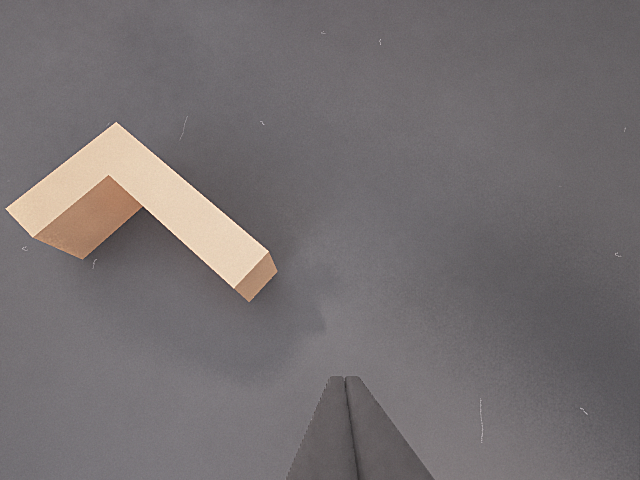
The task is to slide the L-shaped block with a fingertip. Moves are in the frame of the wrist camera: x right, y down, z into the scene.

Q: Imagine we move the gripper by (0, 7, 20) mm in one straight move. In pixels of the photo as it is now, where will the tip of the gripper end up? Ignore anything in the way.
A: (340, 379)

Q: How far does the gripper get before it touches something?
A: All the way

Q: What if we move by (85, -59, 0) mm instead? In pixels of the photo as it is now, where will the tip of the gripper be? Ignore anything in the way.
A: (558, 233)

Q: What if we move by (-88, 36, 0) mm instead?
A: (121, 472)

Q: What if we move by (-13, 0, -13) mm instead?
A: (309, 396)
